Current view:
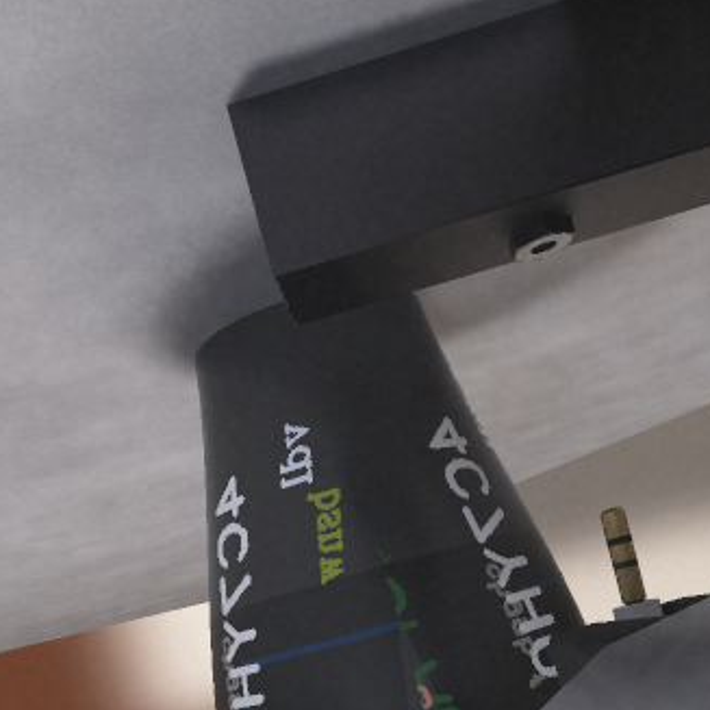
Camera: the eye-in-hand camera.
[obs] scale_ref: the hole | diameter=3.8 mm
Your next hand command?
It's lined up and straight, so slide it straight in.
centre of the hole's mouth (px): (543, 247)
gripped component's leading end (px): (611, 508)
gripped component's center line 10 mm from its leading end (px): (628, 576)
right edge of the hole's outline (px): (556, 242)
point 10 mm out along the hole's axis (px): (561, 316)
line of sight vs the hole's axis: 73°
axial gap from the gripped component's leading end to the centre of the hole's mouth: 38 mm
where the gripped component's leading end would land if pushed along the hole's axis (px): (543, 247)
